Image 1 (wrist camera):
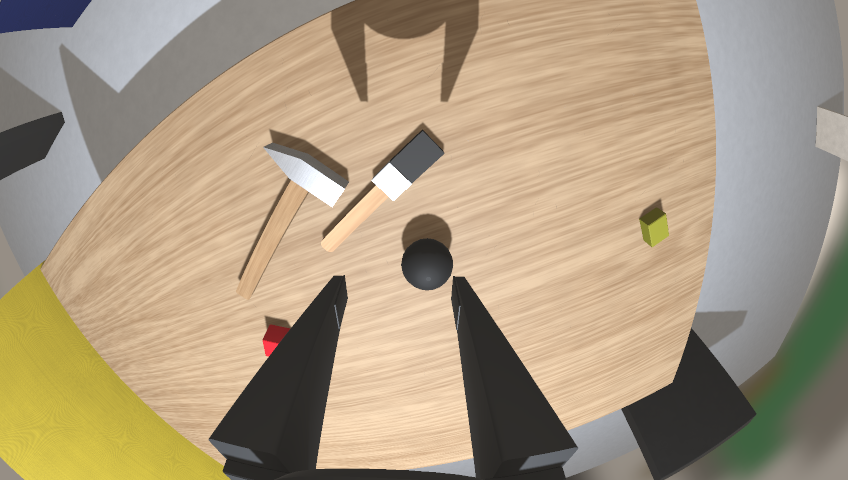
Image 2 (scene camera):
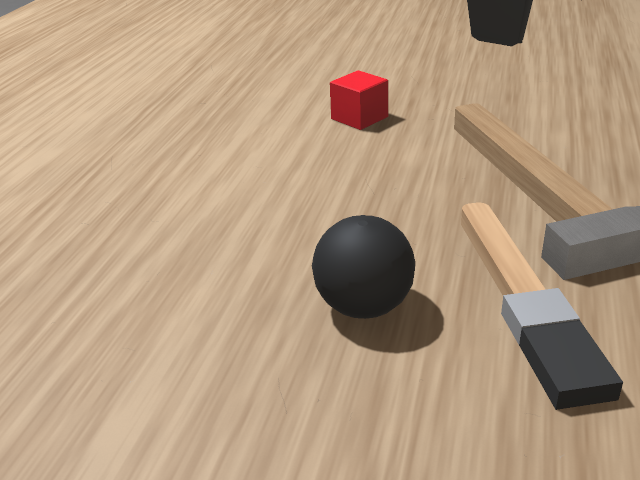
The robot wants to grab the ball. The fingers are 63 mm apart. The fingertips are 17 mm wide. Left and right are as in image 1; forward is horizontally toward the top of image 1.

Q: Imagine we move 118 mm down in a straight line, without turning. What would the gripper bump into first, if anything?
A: Nothing
